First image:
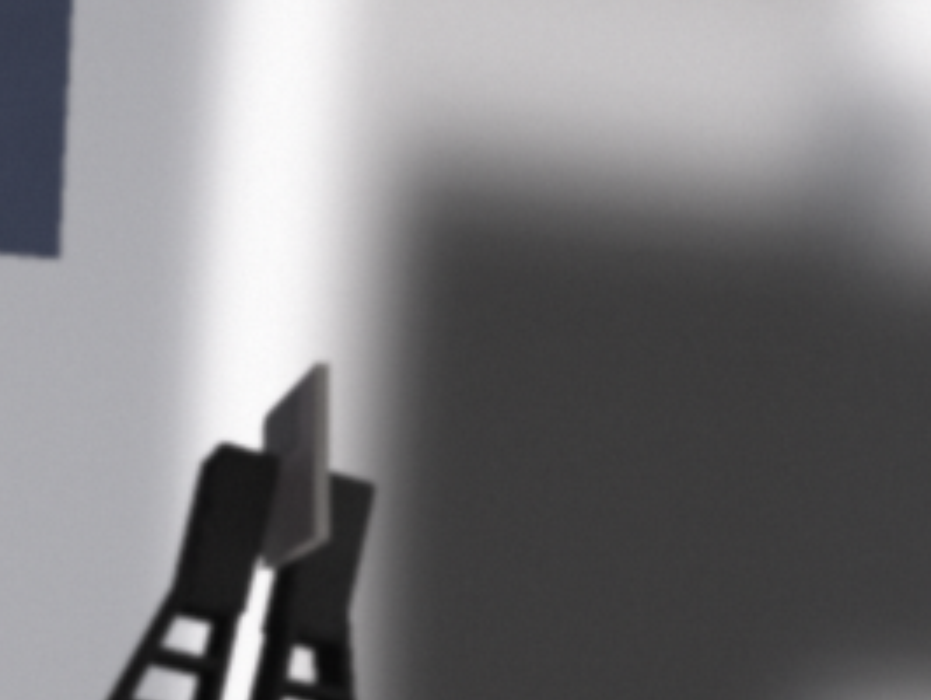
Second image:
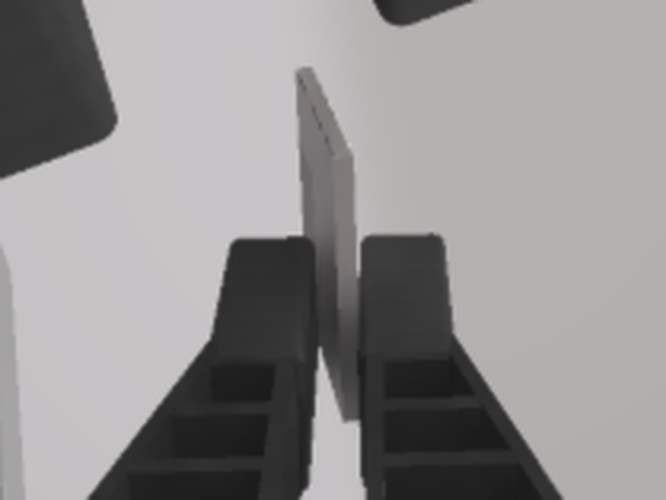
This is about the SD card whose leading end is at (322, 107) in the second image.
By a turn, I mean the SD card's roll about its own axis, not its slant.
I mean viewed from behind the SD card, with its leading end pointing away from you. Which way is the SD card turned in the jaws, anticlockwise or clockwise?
Clockwise

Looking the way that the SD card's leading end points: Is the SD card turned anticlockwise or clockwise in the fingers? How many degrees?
Clockwise, 12°

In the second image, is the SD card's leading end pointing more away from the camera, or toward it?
Toward
